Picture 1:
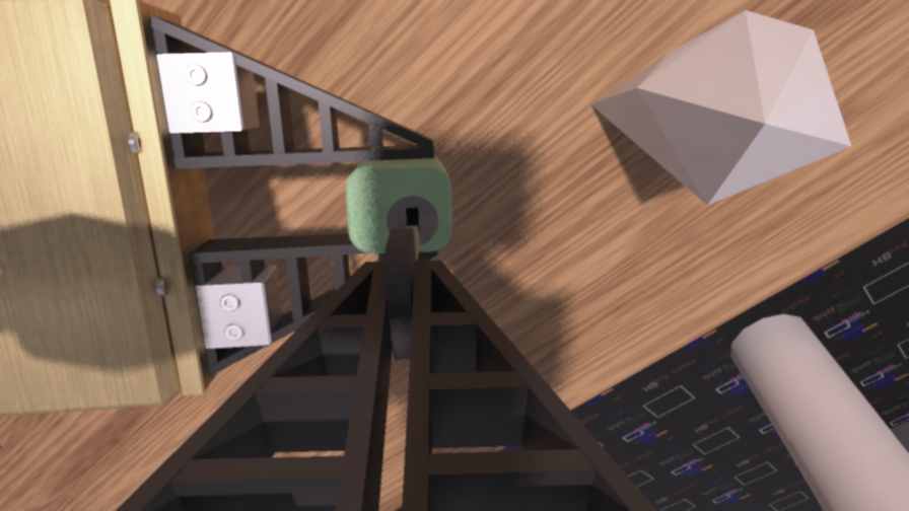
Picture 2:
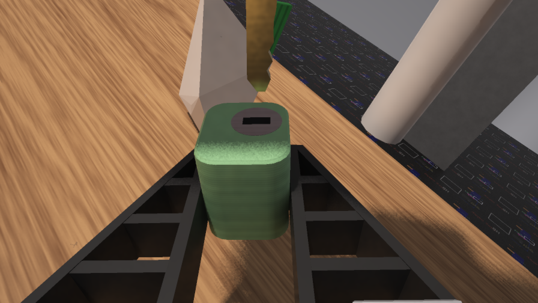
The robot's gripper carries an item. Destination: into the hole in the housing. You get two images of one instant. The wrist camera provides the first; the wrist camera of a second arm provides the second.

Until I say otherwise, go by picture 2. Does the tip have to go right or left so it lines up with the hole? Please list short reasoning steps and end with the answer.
Tip at [261, 88], hole at [256, 120]
Gap along the axis ≈ 8.3 mm
Pushed straight in, it lands at [262, 120]
Its miss has a component of 5.9 px right
Scale that way ≈ 4.27 px/mm
Offset = 5.9 / 4.27 = 1.4 mm
Answer: left
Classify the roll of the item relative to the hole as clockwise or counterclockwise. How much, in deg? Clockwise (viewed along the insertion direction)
3 degrees counterclockwise
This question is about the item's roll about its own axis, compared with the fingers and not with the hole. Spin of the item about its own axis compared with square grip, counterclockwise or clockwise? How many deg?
3 degrees counterclockwise
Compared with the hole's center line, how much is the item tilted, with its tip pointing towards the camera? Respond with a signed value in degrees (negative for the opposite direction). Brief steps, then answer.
Tip at [261, 88]
10 mm back along its center line: [261, 44]
If it were straight, that would be at [259, 43]
The difference has a component of 1.0 px towards the camera
At about 1.83 px/mm, that's 1.0 / 1.83 = 0.5 mm
Its rear end leans asin(0.5 / 10) = 3° that way, so its tip points away from the camera
Answer: -3
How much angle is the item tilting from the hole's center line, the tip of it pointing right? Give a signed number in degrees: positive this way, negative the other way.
-3
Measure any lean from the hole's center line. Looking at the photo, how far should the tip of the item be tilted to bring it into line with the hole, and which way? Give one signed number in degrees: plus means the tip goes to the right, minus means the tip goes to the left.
3°
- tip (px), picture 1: [413, 235]
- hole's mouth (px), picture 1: [412, 221]
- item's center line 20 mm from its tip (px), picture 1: [408, 267]
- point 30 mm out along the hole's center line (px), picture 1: [412, 256]
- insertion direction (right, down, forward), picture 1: [-0.07, -0.27, 0.96]
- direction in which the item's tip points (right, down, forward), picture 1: [-0.02, -0.33, 0.95]
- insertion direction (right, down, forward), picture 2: [0.02, 0.78, 0.62]
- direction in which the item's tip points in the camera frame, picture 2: [-0.03, 0.75, 0.66]
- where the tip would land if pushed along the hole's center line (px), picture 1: [413, 227]
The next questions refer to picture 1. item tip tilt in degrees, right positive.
3
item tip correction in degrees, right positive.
-3
